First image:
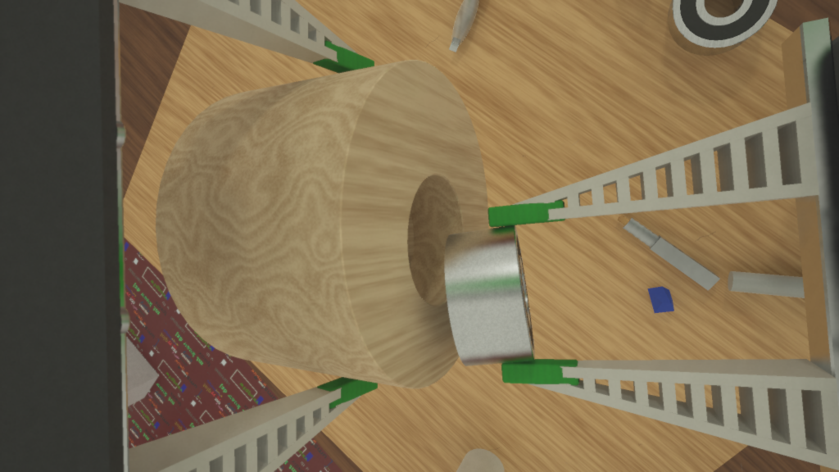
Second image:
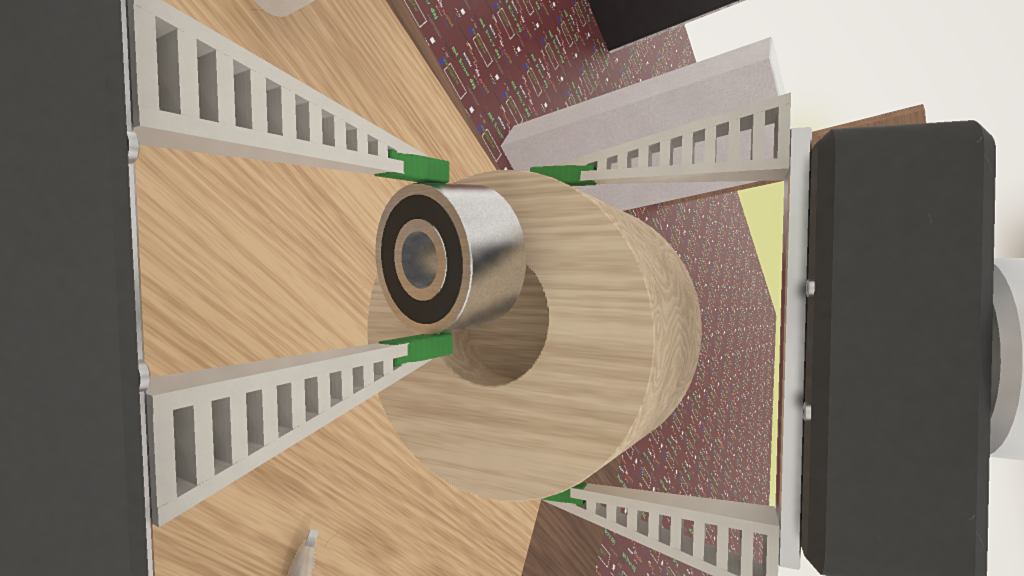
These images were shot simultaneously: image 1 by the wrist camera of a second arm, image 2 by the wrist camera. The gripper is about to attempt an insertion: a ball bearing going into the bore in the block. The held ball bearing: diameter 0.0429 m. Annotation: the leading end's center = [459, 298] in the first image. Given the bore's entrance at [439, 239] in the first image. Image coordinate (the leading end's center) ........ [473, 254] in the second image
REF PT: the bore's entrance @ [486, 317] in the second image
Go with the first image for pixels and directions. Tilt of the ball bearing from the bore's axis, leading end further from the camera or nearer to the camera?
nearer
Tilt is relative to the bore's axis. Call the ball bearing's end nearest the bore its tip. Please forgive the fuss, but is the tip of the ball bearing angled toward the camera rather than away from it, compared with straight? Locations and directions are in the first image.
Yes
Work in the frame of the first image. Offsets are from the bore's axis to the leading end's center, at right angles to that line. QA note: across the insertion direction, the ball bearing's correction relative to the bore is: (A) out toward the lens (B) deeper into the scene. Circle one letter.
A
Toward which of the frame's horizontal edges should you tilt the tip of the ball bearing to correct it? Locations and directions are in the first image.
Toward the top edge
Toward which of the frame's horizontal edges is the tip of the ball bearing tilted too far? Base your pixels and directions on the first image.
Toward the bottom edge
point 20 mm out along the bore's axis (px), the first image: [497, 240]
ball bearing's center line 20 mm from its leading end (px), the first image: [521, 291]
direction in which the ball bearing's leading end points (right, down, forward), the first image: [-0.96, 0.15, 0.24]
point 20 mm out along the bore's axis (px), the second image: [449, 319]
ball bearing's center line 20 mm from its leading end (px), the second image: [422, 259]
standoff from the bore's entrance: 0.0067 m
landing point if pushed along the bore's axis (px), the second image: [485, 256]
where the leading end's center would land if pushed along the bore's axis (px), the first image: [441, 297]
